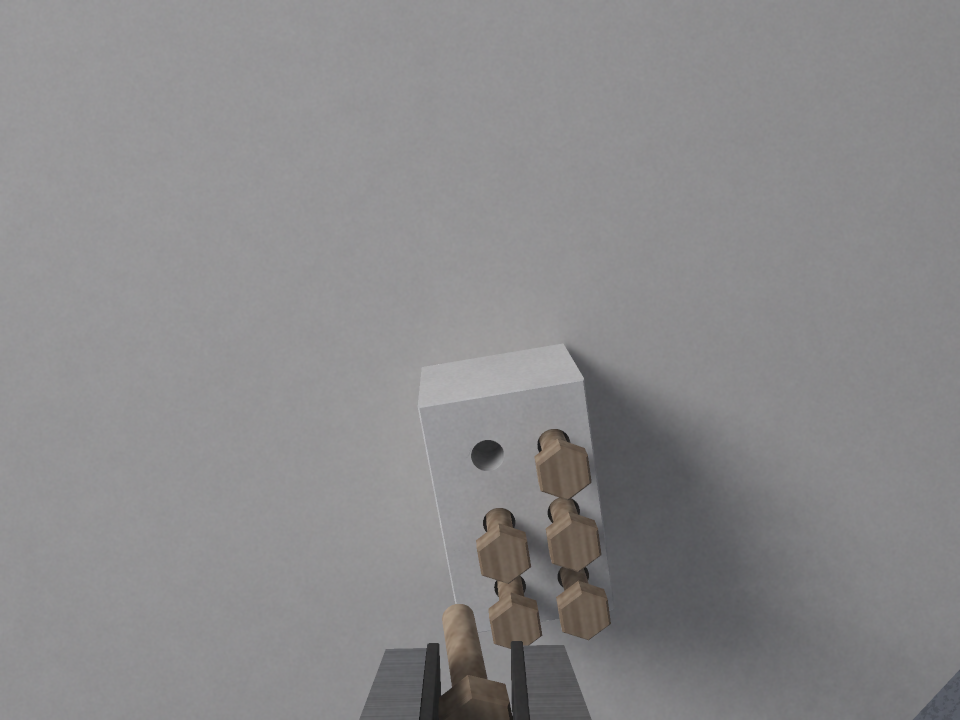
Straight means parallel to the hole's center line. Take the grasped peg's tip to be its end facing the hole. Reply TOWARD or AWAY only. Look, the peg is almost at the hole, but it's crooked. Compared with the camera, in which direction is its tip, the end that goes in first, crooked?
TOWARD
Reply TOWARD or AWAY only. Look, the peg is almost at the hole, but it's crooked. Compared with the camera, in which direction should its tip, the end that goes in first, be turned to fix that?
AWAY
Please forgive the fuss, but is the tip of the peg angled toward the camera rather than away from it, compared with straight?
Yes
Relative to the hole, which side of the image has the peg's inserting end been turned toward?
Left
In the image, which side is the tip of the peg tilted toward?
Left
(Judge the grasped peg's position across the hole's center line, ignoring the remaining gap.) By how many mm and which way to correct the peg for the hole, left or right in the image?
8 mm right
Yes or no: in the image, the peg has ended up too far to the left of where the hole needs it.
Yes
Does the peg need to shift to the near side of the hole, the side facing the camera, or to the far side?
near
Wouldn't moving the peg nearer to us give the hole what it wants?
Yes
